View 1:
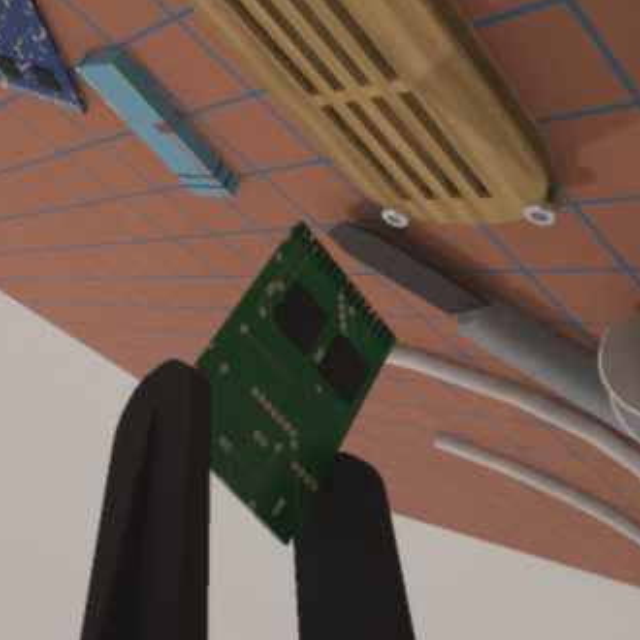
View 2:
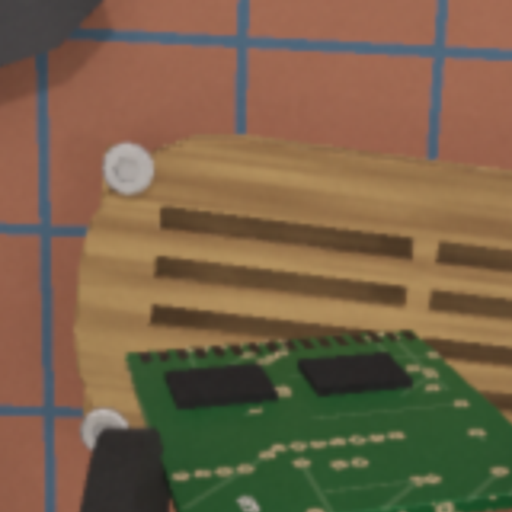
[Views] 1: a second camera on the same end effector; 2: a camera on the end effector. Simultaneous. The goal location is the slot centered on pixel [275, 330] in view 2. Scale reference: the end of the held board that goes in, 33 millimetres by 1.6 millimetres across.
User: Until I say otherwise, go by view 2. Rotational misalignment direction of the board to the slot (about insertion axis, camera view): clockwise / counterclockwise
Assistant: counterclockwise
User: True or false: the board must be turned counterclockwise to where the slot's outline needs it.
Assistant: False
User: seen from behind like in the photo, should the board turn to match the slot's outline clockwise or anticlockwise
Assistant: clockwise
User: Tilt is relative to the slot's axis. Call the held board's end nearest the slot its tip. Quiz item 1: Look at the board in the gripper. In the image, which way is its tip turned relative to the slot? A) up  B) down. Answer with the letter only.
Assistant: A
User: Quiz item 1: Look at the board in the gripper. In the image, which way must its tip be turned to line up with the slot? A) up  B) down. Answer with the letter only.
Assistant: B
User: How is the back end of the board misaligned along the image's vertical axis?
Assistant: Tilted down
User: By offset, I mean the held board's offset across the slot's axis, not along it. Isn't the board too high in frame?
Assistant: Yes
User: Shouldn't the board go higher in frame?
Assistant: No
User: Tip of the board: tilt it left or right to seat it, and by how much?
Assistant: Right by 12.3°
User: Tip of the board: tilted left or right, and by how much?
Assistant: Left by 12.3°
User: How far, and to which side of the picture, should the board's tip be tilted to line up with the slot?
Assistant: 12.3° to the right
